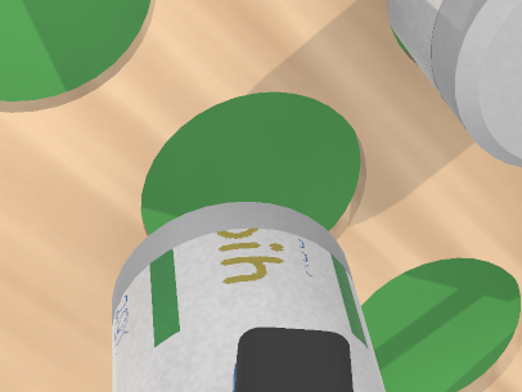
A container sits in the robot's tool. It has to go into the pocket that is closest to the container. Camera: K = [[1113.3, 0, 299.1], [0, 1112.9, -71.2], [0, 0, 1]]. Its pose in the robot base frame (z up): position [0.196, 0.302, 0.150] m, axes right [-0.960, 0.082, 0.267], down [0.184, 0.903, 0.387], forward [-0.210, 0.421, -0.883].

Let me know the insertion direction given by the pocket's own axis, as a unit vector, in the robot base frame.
[0.00, 0.00, -1.00]
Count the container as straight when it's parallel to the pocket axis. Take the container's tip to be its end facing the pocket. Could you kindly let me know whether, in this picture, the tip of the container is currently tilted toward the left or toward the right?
The tip is tilted toward the right.
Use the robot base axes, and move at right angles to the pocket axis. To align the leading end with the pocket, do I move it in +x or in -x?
-x
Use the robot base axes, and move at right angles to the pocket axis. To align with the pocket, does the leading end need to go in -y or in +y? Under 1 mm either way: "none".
-y
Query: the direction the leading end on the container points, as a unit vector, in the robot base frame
[-0.11, -0.02, -0.99]
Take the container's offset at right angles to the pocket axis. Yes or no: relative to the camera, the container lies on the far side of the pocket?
Yes
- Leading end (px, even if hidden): (231, 287)
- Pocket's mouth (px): (256, 192)
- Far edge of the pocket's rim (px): (284, 275)
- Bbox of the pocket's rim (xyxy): [141, 92, 366, 285]
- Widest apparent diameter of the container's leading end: 206 px
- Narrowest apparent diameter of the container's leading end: 155 px
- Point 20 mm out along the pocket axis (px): (295, 292)
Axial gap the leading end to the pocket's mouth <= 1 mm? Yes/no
No
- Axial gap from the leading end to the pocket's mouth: 10.4 mm
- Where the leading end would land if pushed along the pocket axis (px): (215, 235)
